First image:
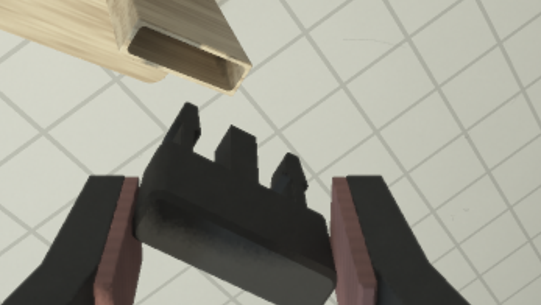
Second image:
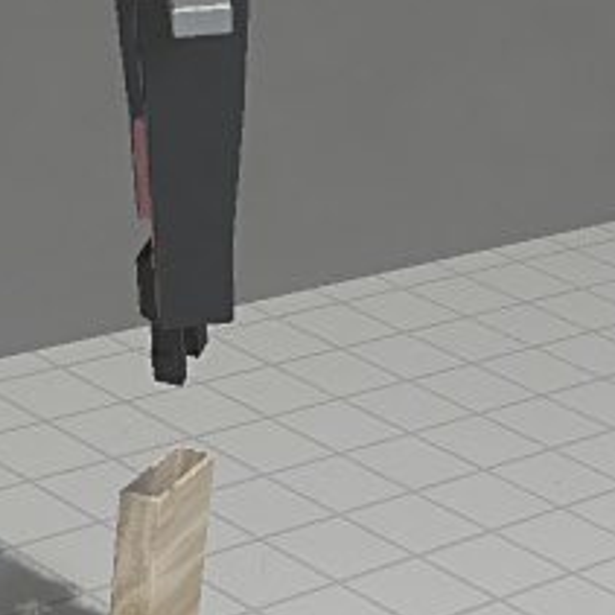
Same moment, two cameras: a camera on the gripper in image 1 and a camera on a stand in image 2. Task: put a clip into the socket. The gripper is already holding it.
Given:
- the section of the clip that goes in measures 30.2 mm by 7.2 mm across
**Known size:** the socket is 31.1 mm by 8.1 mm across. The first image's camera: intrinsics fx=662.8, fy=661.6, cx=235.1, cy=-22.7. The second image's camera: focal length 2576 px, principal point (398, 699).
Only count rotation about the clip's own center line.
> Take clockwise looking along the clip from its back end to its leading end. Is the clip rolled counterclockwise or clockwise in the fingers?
clockwise
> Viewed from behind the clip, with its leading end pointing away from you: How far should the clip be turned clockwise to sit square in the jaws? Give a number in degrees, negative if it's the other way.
-29
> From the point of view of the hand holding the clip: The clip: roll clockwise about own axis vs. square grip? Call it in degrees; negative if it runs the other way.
29
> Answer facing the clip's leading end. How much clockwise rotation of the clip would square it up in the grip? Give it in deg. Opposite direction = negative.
29
